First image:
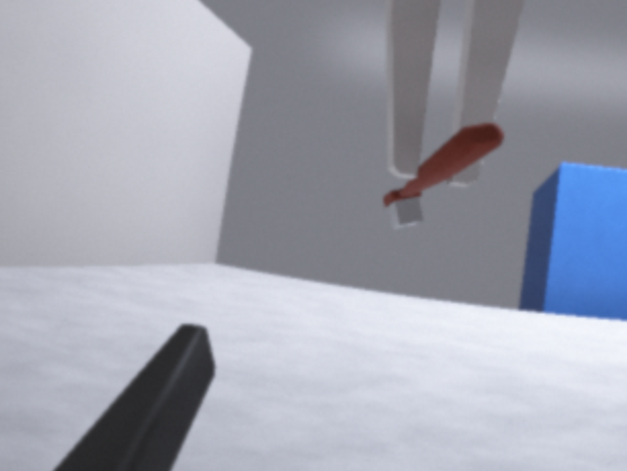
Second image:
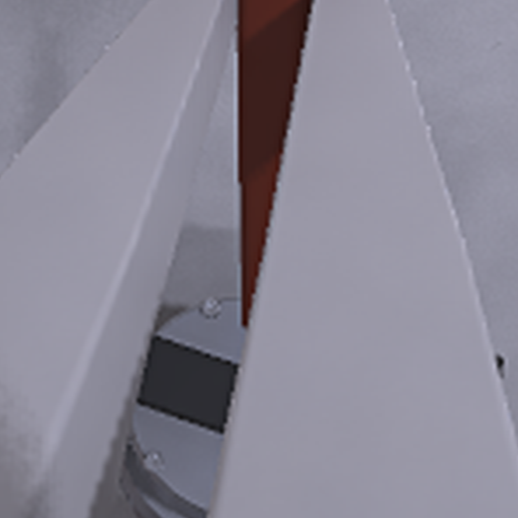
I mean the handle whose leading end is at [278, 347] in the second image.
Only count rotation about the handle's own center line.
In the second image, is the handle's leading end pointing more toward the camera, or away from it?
away
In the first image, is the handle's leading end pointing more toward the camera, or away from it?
toward
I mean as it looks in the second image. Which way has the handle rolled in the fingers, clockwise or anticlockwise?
clockwise
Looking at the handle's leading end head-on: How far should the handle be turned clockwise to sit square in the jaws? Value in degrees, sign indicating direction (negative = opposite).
19.3
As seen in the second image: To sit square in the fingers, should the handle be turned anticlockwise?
yes
